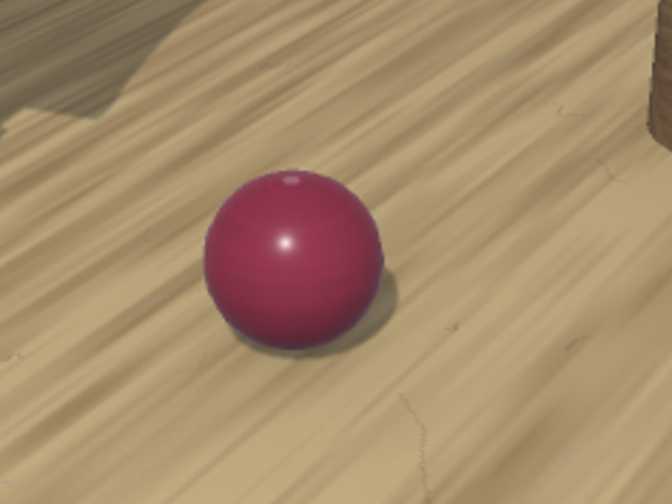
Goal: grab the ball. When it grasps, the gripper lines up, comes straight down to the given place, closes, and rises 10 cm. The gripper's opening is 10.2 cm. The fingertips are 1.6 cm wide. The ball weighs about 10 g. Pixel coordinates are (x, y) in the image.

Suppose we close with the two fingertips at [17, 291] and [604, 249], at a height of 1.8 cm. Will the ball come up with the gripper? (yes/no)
yes
